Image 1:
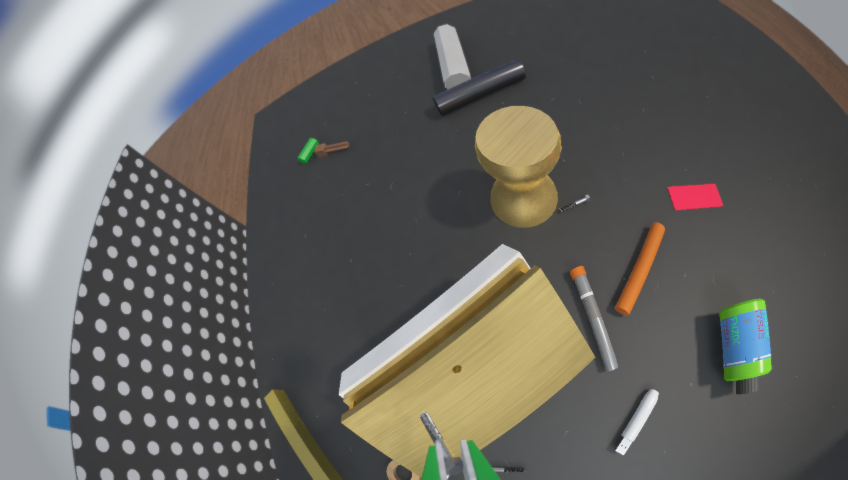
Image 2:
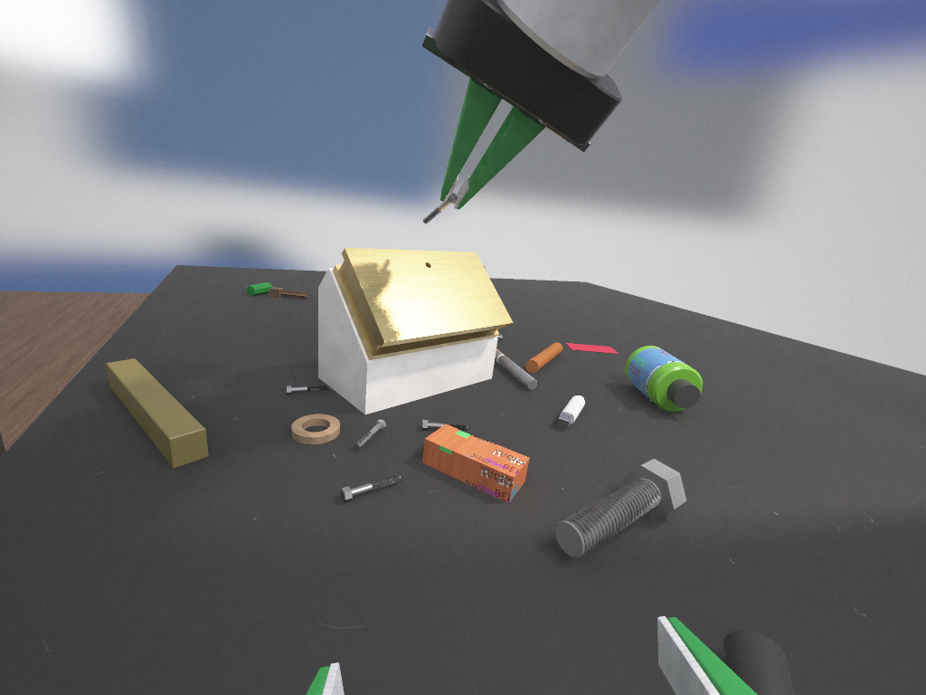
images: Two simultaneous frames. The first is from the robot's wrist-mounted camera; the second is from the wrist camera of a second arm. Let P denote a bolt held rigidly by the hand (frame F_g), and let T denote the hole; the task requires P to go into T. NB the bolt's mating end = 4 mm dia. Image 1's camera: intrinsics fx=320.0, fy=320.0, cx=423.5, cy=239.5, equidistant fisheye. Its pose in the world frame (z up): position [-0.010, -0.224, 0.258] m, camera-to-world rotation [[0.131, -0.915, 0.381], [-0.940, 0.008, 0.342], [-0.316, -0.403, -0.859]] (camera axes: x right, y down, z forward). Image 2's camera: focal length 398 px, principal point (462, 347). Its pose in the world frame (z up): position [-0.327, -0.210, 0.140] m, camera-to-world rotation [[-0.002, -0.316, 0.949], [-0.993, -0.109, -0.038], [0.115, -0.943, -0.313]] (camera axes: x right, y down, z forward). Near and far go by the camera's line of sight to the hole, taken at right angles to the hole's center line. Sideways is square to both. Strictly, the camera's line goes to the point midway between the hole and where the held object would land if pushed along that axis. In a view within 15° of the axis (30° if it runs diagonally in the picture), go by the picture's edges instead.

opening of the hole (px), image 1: (457, 369)
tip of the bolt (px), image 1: (424, 415)
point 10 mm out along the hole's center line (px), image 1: (462, 380)
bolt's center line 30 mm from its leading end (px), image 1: (455, 468)
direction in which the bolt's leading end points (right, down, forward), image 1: [-0.34, -0.19, 0.92]
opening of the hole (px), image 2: (428, 265)
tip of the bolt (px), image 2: (424, 221)
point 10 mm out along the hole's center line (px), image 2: (434, 257)
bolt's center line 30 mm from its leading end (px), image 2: (453, 196)
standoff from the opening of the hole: 32.1 mm
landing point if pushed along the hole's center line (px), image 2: (404, 250)
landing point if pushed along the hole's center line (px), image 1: (414, 373)
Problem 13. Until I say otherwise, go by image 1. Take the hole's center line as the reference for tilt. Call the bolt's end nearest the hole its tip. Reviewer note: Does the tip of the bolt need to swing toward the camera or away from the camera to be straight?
The tip needs to swing 5.1° away from the camera.
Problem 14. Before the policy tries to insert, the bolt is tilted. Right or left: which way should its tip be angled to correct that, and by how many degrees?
Right, 10.0 degrees
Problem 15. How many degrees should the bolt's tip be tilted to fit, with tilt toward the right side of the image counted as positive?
10.0°
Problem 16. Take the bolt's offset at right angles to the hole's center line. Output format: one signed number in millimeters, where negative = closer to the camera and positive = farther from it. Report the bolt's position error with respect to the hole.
-6.2
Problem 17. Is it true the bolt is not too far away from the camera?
Yes
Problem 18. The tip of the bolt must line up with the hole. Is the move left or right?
right
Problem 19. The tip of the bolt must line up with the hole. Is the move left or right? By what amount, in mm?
right, 20.5 mm
